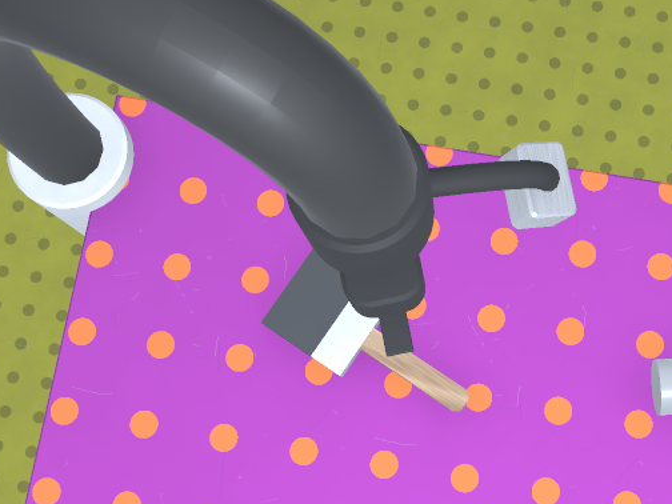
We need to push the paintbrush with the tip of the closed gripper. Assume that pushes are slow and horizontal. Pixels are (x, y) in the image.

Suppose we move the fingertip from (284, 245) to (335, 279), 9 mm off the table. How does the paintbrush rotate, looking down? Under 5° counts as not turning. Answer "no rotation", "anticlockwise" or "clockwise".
clockwise

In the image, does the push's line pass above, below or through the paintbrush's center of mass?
Above it

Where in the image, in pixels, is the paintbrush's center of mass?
(355, 330)

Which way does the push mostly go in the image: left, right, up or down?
right
